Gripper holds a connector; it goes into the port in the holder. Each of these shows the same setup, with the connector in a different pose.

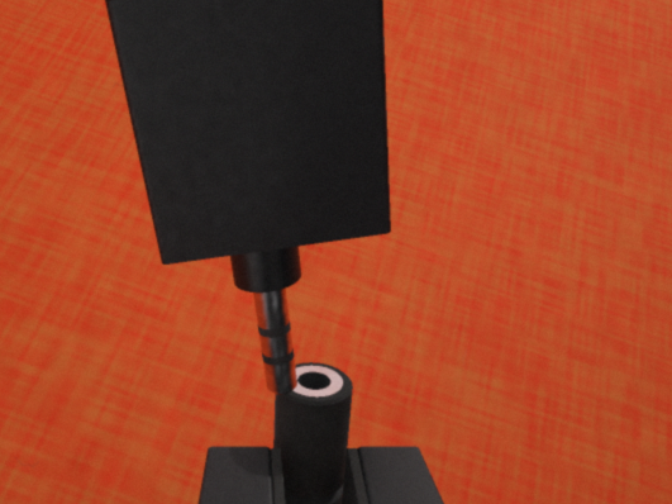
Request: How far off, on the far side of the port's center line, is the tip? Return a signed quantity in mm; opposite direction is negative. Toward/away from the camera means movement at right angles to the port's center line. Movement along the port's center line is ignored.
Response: -9.4

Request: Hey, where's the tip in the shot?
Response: (282, 388)

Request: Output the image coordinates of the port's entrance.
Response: (314, 380)

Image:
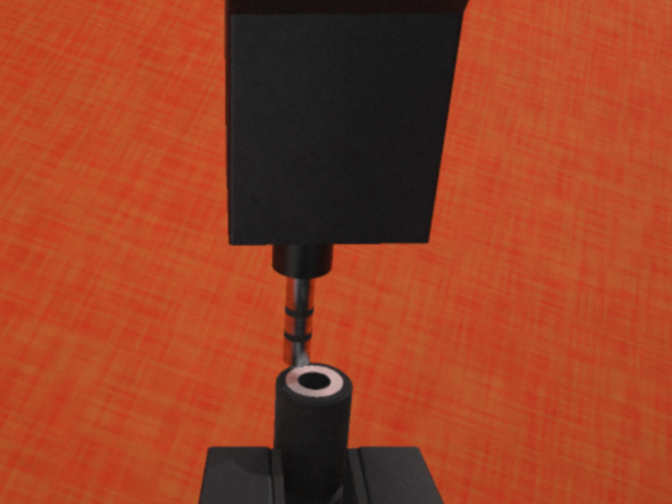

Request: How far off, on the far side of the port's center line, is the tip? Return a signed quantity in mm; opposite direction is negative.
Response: 1.7

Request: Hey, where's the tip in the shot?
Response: (296, 363)

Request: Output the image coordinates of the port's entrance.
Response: (314, 380)

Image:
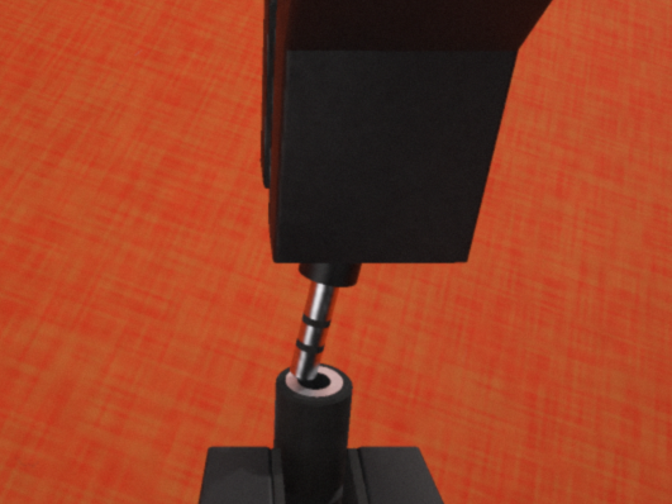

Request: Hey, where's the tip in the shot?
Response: (302, 375)

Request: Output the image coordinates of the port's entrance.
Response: (314, 380)

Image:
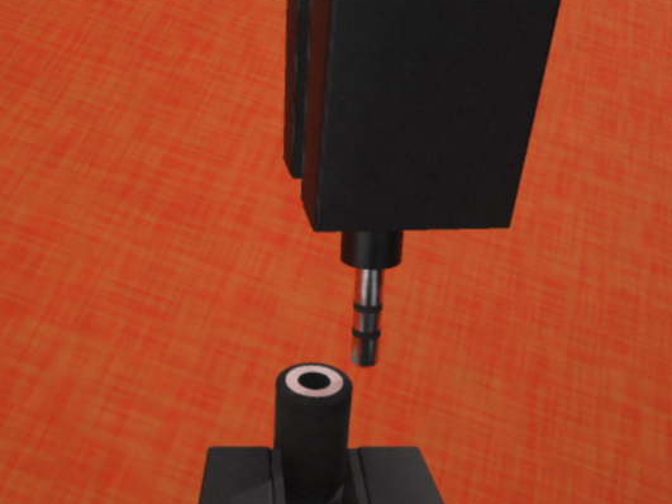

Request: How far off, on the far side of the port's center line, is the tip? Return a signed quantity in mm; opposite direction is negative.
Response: 1.1

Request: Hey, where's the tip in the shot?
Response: (364, 363)

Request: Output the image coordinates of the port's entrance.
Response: (314, 380)

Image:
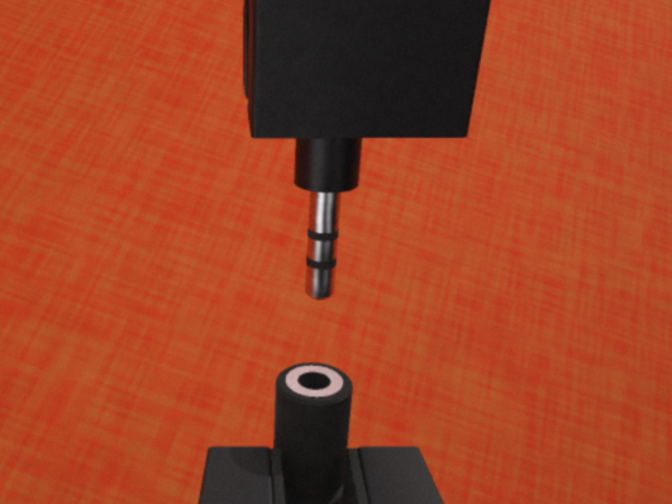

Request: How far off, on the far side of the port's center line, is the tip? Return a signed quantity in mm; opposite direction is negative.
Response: 0.0

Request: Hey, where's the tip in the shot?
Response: (319, 295)

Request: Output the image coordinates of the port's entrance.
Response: (314, 380)

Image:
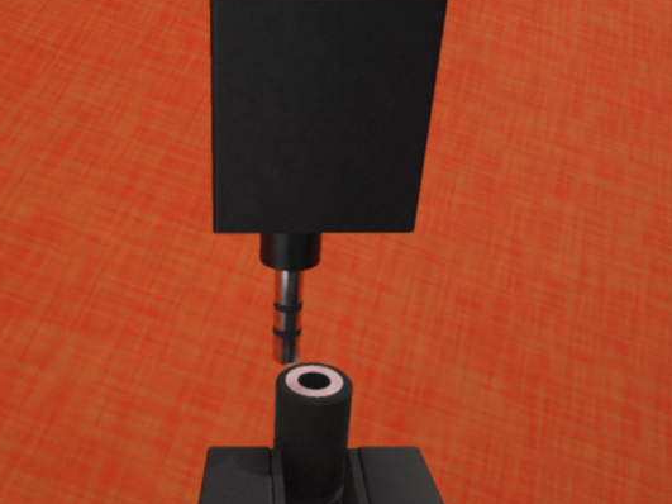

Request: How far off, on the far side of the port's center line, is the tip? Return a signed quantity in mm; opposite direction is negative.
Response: 0.4

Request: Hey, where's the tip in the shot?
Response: (286, 360)

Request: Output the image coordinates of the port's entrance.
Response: (314, 380)

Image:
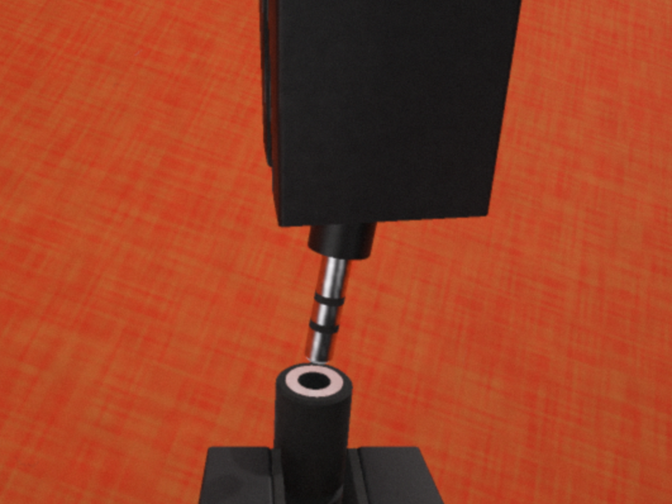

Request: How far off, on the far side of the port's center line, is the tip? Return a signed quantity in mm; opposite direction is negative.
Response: -3.3

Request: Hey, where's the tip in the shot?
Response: (317, 359)

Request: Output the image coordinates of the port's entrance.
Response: (314, 380)

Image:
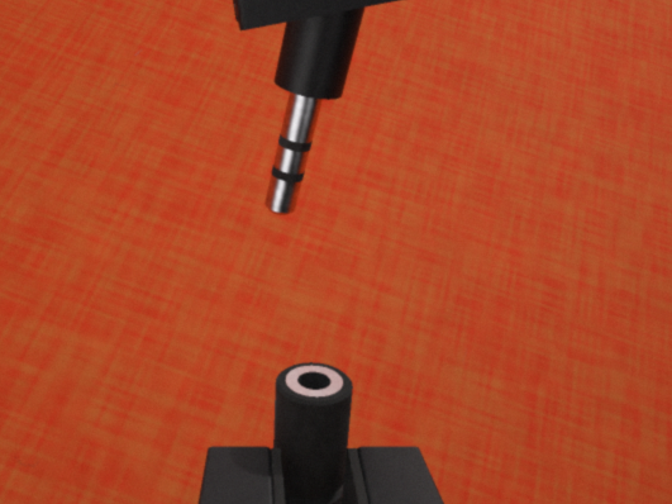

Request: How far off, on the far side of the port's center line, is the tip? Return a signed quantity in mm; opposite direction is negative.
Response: -0.9

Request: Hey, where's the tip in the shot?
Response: (278, 210)

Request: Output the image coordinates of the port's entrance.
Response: (314, 380)
